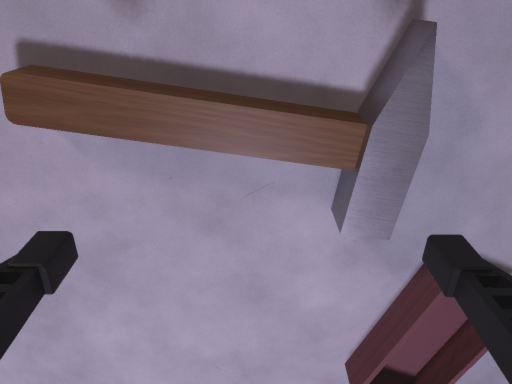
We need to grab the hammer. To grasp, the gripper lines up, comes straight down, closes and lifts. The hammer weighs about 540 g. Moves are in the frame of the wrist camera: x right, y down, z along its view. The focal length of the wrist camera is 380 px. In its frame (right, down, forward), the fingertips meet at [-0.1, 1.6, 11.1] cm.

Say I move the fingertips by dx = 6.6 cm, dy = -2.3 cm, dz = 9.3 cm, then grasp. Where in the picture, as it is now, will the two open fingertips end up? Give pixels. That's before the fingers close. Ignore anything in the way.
[282, 177] and [470, 179]

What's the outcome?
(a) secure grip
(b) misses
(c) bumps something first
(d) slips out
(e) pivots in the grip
a
